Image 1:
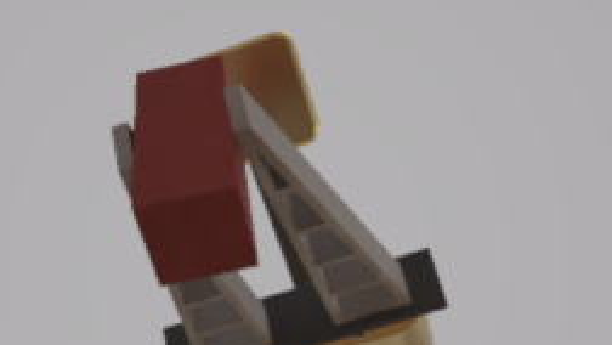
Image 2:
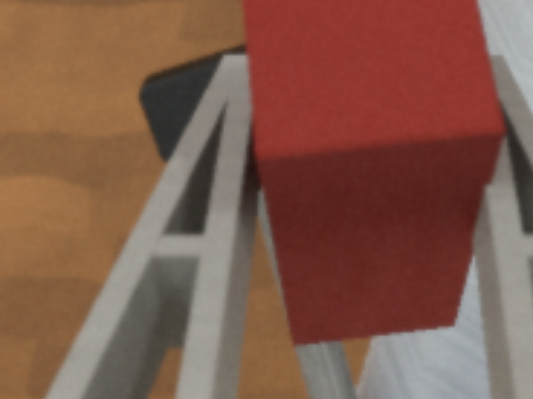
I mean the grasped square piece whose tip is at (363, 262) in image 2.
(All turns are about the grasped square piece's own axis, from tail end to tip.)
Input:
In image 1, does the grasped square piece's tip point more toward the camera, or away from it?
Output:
toward
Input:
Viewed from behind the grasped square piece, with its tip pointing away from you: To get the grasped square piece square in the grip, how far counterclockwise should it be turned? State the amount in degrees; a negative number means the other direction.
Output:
-7
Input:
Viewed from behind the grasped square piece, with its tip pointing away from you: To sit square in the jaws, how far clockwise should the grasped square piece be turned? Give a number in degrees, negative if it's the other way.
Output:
7
